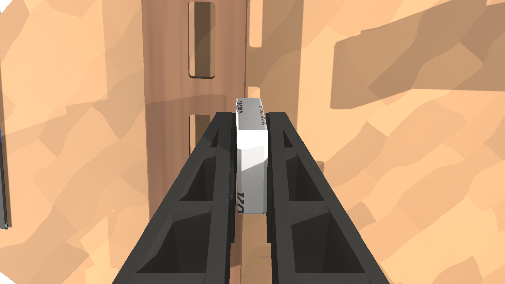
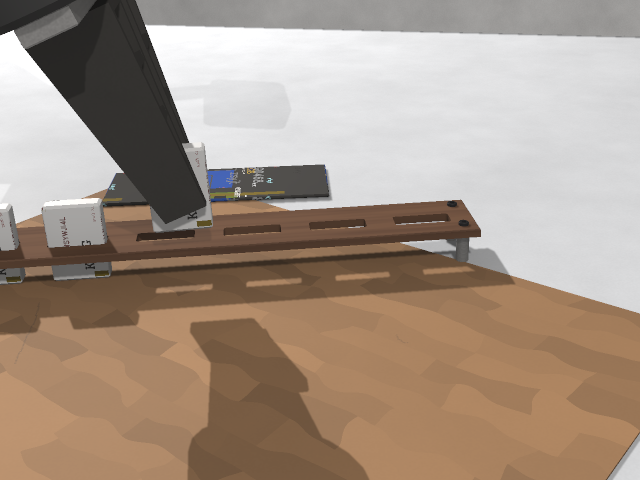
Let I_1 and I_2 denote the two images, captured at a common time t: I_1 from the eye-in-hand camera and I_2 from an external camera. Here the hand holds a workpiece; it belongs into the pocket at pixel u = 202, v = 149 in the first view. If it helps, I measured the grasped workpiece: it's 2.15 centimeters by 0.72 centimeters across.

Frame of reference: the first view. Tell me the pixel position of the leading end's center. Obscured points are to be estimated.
(248, 133)

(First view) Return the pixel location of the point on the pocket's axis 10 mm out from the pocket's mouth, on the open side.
(199, 160)

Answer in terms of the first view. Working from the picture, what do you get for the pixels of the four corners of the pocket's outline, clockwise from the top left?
(189, 114), (214, 115), (214, 182), (189, 182)

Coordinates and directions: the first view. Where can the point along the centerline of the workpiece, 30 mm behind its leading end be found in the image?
(252, 172)

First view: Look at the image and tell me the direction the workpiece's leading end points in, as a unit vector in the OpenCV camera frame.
[-0.03, -0.33, 0.94]

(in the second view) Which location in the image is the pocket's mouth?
(165, 235)

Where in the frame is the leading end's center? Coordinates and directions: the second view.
(183, 227)

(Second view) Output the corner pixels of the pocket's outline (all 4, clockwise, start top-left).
(137, 233), (195, 229), (194, 238), (135, 241)

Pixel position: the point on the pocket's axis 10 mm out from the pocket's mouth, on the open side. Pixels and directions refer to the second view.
(163, 211)

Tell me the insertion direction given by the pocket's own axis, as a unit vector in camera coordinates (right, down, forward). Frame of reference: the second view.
[0.03, 0.90, 0.43]

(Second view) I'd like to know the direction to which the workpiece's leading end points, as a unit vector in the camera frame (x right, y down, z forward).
[0.05, 0.89, 0.45]

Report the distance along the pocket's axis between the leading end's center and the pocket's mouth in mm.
9.3 mm

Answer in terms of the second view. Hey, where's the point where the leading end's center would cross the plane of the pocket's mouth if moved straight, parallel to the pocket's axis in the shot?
(186, 250)

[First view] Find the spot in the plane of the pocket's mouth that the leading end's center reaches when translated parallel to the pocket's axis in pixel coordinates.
(248, 124)

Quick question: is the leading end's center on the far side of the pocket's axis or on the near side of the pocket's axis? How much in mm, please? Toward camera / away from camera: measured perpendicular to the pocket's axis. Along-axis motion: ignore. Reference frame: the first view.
Near side, 10.1 mm

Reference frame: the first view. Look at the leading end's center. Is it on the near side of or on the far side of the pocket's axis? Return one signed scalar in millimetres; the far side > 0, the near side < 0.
-10.1

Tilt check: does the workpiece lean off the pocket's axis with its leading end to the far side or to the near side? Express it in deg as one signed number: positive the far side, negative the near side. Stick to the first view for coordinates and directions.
-1

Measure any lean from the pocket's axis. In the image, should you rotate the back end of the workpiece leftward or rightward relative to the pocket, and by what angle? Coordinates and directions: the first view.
Leftward, 2°

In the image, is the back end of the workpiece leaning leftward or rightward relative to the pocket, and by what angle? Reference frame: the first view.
Rightward, 2°

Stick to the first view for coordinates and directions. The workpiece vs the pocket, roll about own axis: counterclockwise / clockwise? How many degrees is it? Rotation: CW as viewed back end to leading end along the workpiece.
Counterclockwise, 1°

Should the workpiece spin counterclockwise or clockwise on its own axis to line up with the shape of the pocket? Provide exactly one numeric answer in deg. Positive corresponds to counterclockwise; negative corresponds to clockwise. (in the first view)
-1

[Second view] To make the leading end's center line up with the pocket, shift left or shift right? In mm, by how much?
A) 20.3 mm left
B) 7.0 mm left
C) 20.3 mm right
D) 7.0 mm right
B
